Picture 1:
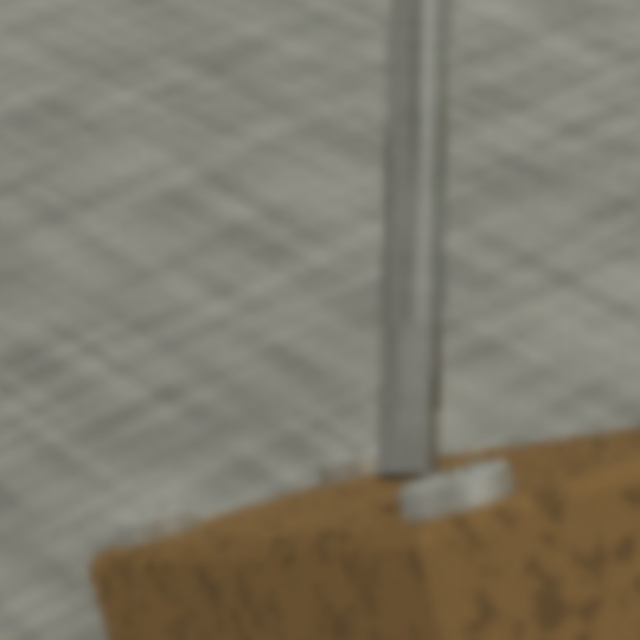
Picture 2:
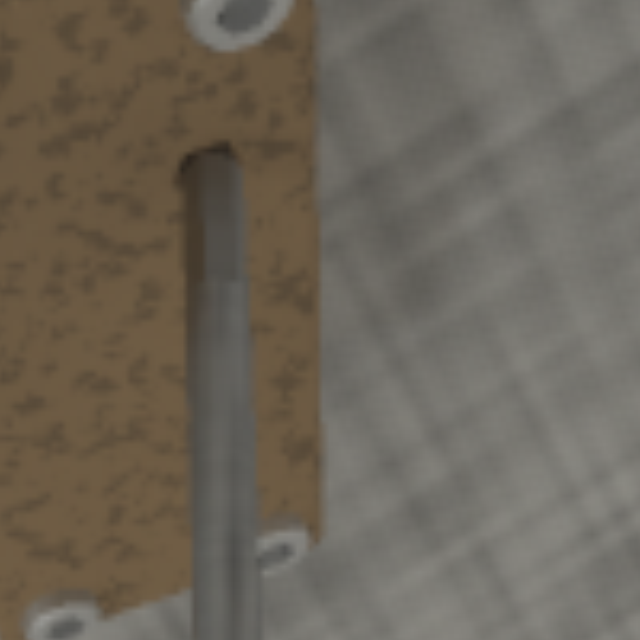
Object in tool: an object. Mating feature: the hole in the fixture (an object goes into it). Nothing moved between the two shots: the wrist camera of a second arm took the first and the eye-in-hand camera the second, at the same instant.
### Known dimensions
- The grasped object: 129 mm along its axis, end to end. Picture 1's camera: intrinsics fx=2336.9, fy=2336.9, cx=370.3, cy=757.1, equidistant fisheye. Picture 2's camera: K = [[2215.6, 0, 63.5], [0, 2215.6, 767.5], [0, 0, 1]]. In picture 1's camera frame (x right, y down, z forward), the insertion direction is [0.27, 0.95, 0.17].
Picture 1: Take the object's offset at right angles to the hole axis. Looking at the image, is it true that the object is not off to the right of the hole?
No
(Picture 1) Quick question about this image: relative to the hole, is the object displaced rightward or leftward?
It's displaced rightward.
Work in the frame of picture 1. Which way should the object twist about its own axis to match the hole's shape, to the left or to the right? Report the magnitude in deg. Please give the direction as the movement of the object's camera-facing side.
Hard to tell from this view: somewhere between 6° left and 25° right. I'd look again from closer, or from another side.
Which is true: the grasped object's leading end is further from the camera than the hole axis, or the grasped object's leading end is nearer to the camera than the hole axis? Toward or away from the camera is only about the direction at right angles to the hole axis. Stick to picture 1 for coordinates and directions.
Nearer
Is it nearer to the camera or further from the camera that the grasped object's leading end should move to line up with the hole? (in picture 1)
Further
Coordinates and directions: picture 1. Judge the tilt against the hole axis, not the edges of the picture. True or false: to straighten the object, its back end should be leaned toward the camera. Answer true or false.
true
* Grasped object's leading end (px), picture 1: [407, 479]
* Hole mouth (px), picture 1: [401, 504]
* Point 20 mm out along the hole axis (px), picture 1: [318, 210]
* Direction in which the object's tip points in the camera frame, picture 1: [-0.03, 1.00, 0.07]
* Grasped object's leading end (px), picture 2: [212, 169]
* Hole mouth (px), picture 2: [206, 170]
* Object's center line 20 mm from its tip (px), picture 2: [221, 436]
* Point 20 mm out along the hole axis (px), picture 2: [317, 414]
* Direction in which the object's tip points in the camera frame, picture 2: [0.00, -0.91, 0.41]
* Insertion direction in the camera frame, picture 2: [-0.31, -0.86, 0.41]
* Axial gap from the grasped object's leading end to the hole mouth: 1.6 mm
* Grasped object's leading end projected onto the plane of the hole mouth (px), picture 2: [203, 151]
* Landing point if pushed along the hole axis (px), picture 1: [414, 502]
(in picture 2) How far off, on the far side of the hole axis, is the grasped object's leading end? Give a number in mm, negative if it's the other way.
-2.0
